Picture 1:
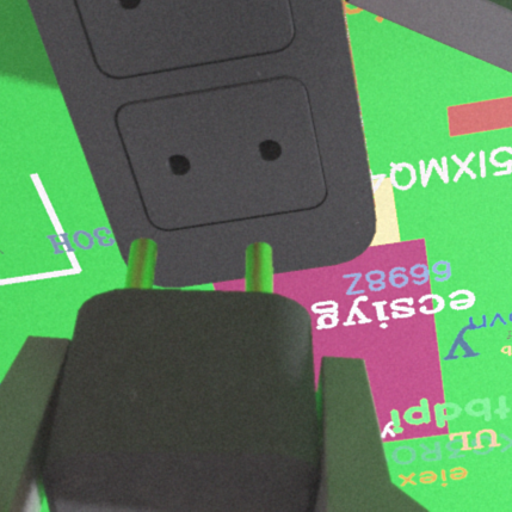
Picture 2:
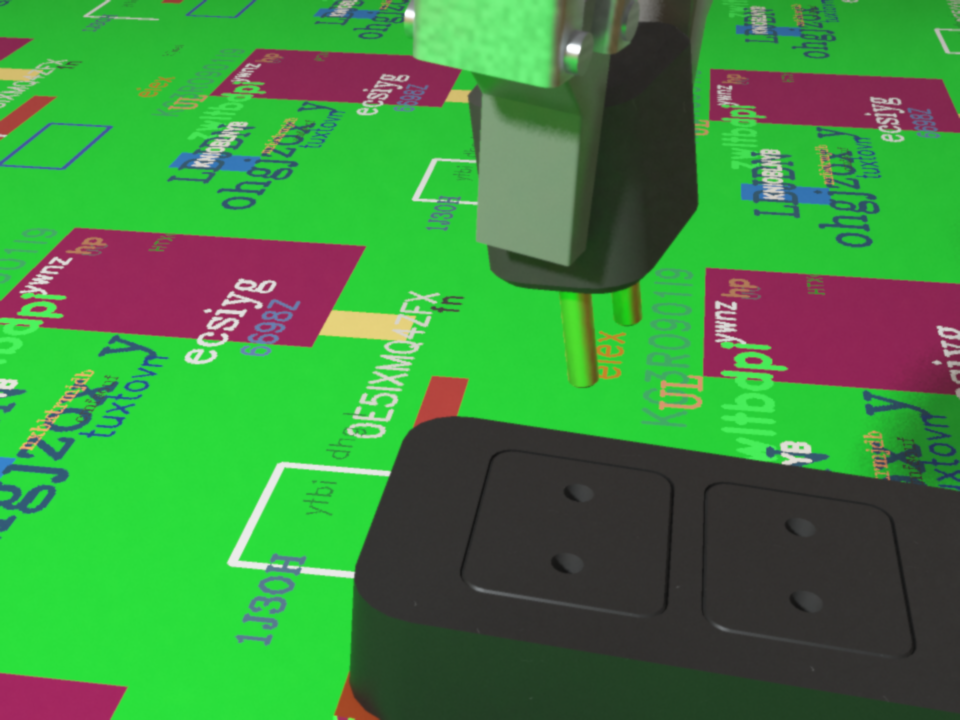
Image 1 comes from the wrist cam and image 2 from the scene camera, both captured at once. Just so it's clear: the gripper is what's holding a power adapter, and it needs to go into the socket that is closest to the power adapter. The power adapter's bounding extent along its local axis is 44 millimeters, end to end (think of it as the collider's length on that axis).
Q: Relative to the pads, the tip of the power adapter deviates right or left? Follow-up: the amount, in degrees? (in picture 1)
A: 3 degrees left
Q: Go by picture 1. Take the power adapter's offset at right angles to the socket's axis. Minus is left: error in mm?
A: -1.0 mm
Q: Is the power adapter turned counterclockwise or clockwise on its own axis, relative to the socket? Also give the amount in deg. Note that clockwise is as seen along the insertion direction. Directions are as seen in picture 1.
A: 16 degrees clockwise
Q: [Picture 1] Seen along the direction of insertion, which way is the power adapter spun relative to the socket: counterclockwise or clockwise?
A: It's spun clockwise.
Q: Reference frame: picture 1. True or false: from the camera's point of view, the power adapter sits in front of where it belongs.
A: True
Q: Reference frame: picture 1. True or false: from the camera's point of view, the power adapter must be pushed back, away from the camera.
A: True
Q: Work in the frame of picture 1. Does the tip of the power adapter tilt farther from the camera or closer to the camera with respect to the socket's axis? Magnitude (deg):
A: 11 degrees closer
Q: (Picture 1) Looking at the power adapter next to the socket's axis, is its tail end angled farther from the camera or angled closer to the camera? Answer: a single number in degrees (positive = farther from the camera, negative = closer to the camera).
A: 11
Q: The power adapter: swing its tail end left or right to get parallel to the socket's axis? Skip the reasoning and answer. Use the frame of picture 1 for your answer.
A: Left
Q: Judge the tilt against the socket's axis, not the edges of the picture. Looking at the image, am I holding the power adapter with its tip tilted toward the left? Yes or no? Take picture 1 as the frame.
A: Yes
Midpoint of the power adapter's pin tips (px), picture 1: (202, 247)
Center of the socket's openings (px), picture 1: (223, 157)
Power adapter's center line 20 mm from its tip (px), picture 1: (195, 347)
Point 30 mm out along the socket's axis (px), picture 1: (208, 245)
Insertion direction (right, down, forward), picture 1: [0.00, -0.49, 0.87]
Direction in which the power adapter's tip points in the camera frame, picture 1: [-0.05, -0.65, 0.76]
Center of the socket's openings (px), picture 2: (573, 526)
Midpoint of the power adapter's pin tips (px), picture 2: (607, 350)
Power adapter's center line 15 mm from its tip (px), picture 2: (598, 258)
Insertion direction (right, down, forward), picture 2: [-0.08, 0.86, 0.50]
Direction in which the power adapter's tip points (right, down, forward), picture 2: [0.12, 0.87, 0.47]
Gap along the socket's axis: 32.0 mm
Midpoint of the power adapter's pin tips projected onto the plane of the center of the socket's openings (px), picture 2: (581, 526)
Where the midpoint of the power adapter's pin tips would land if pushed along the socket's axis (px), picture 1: (219, 152)
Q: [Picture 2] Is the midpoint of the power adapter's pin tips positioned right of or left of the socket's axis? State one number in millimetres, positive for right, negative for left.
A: 1.3
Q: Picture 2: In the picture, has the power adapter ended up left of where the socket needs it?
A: No
